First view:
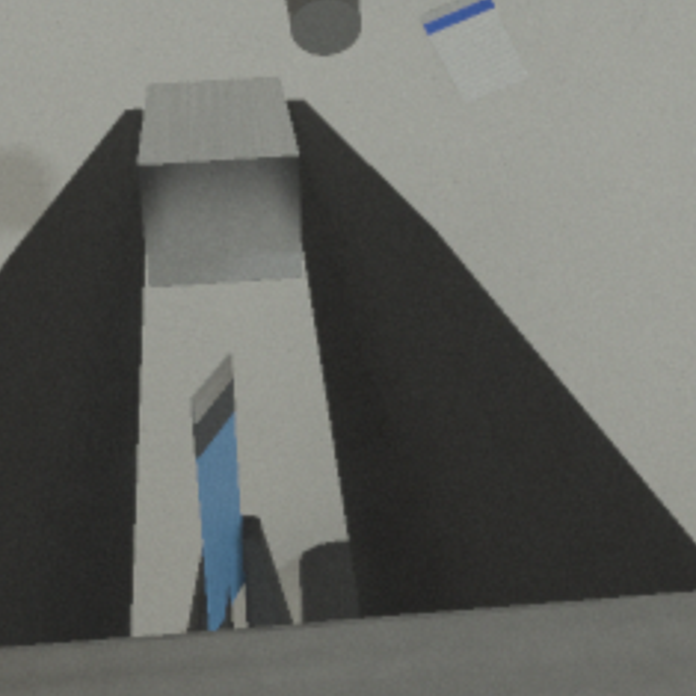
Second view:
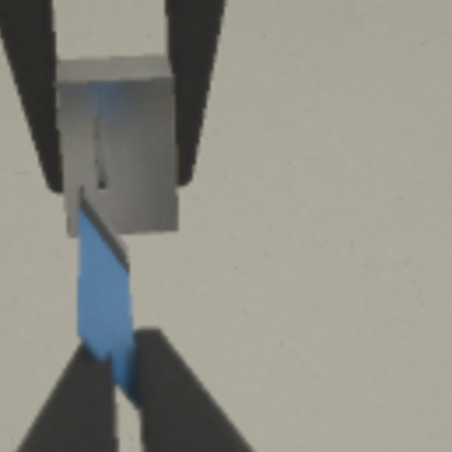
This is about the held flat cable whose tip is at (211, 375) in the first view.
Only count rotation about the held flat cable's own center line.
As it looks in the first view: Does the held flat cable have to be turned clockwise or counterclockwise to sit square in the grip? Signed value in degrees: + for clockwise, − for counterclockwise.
-31
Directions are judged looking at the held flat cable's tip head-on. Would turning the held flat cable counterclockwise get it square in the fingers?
yes
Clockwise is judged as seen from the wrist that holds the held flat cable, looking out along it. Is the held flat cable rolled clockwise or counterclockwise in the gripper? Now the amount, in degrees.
counterclockwise, 31°
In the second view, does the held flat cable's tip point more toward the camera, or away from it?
away
